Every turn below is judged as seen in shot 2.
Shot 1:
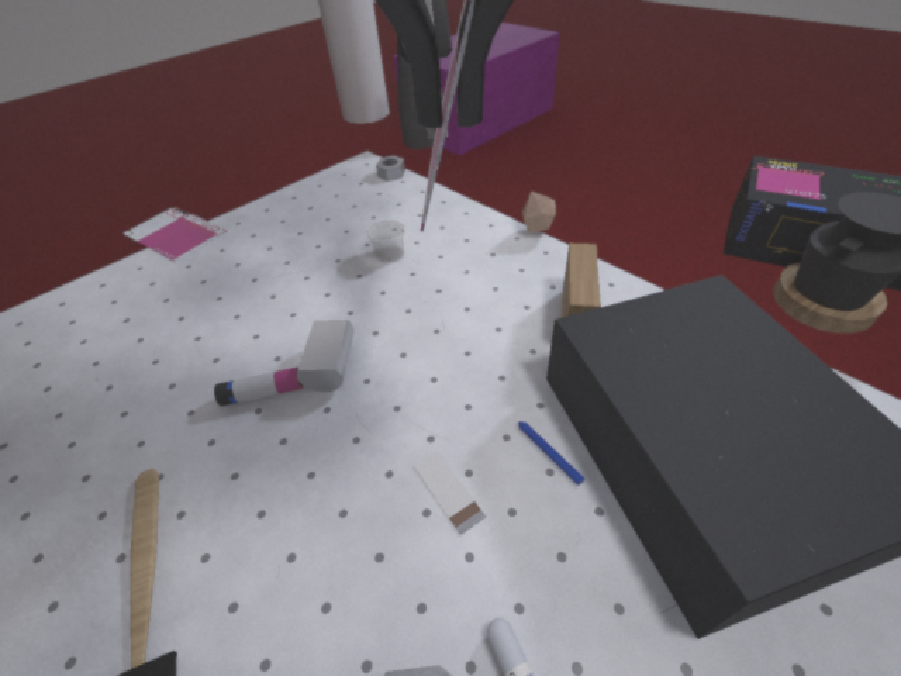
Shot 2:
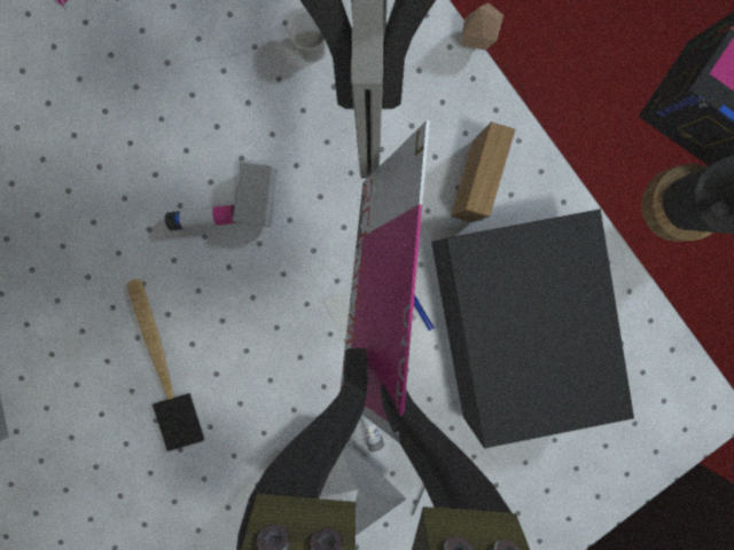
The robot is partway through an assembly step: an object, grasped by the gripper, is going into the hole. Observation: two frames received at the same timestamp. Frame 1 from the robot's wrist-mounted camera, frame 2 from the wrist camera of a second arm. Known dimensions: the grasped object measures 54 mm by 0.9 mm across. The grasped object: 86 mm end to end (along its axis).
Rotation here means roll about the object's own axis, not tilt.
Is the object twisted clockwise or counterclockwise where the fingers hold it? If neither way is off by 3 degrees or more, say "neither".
Clockwise

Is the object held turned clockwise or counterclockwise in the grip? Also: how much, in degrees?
Clockwise, 15 degrees

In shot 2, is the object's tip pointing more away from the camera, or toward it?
Away
